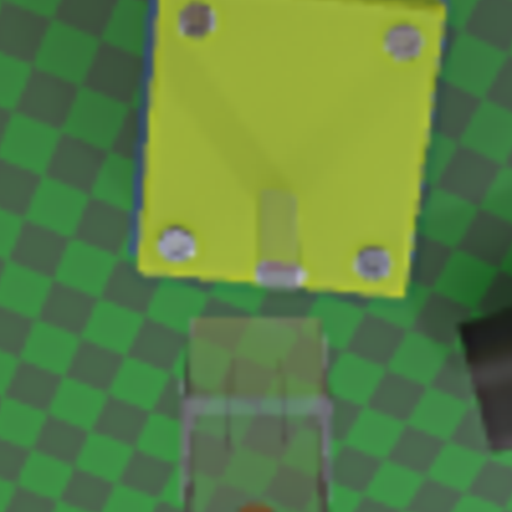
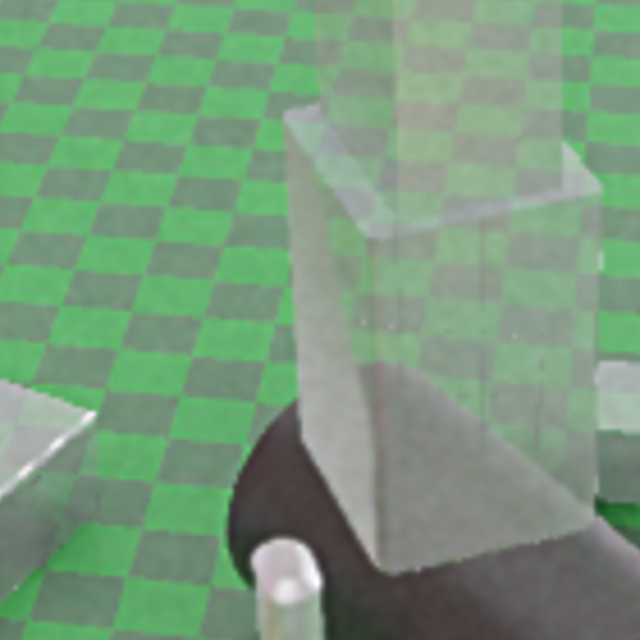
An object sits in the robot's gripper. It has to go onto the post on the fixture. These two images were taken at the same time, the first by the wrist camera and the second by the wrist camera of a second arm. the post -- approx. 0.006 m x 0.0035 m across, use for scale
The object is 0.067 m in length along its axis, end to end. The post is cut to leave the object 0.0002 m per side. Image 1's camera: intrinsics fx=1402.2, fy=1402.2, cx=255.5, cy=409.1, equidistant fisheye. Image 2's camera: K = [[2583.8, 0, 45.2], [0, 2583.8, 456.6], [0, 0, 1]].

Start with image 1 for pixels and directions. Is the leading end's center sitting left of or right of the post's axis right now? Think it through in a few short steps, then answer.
Leading end at (256, 366), post at (279, 278)
Gap along the axis ≈ 5.5 mm
Pushed straight on, it lands at (256, 348)
Its miss has a component of 24.8 px left
Scale that way ≈ 8.08 px/mm
Offset = 24.8 / 8.08 = 3.1 mm
Answer: Left
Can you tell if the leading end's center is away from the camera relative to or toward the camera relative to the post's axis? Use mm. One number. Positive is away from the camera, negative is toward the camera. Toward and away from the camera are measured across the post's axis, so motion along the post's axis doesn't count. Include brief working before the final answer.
Image 1: leading end at (256, 366), post at (279, 278)
Image 2: leading end at (443, 479), post at (285, 559)
Let g be the gap along the axis, d the offset away from image 1's camera, and s the offset to the right in image 1
s ≈ -3.1 mm
In image 1 it looks 10.6 mm out along the axis: 0.35 g + 0.94 d + 0.02 s = 10.6
In image 2 it looks 4.2 mm out along the axis: 0.79 g + 0.18 d + 0.59 s = 4.2
Solving: g = 5.5 mm, d = 9.3 mm
Answer: 9.3
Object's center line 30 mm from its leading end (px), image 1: (256, 486)
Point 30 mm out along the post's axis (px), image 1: (283, 380)
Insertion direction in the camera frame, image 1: [0.00, -0.44, 0.90]
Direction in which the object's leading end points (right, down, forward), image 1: [0.00, -0.44, 0.90]
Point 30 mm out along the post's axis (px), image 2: (257, 133)
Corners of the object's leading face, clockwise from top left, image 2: (297, 433), (499, 388), (600, 529), (382, 580)
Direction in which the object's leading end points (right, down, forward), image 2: [0.11, 0.81, 0.57]
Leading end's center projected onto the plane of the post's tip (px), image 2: (445, 552)
